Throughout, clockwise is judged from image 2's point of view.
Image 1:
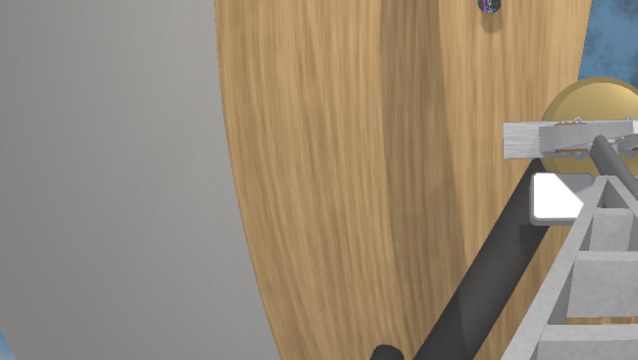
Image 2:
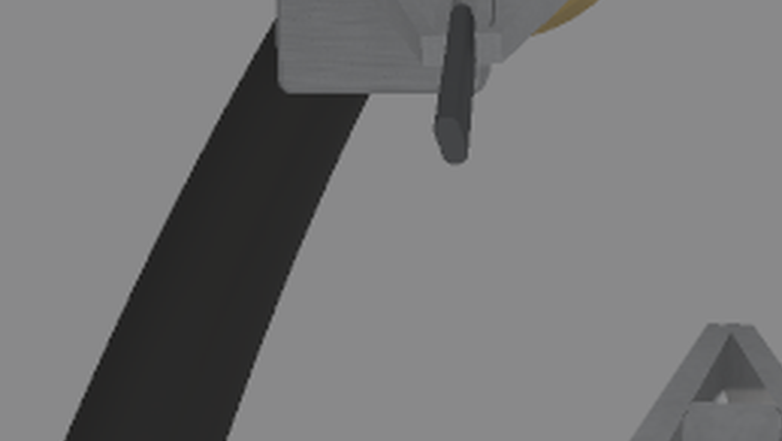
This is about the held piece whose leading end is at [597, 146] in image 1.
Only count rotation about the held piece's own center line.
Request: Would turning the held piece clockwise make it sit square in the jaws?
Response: yes
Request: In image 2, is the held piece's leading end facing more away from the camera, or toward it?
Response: toward
